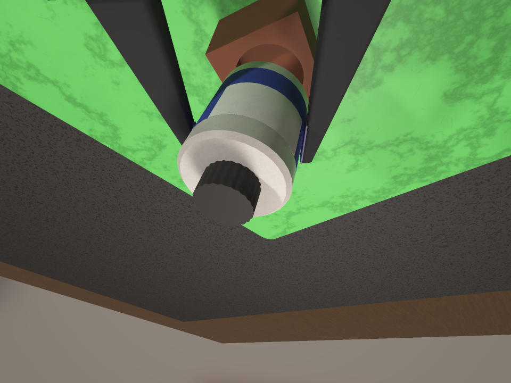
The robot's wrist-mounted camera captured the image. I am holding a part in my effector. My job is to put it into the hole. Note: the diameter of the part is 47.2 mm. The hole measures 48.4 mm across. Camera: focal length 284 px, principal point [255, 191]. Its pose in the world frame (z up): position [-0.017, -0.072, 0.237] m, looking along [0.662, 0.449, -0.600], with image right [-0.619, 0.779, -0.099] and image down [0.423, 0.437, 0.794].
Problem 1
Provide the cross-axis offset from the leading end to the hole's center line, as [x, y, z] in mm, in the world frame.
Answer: [15.4, 11.4, 0.0]
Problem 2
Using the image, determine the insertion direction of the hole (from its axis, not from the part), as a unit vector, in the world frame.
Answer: [0.00, 0.00, -1.00]
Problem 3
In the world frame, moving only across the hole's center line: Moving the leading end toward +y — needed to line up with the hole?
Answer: yes
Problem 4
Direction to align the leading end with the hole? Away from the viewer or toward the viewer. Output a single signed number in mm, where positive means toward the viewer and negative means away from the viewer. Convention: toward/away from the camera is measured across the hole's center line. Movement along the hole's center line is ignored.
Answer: -19.2
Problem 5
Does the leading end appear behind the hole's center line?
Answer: no
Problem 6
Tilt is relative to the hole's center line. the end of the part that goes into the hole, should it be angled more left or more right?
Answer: left
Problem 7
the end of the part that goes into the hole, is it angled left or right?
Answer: right
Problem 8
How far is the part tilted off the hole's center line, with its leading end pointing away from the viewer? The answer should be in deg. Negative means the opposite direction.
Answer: 4
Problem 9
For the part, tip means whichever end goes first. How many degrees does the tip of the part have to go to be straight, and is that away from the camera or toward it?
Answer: 4°, toward the camera
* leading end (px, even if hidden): [263, 104]
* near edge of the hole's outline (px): [273, 44]
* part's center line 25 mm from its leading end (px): [252, 132]
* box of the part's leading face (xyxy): [225, 63, 304, 137]
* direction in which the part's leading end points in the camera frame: [0.23, -0.72, 0.65]
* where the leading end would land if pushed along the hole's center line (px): [271, 51]
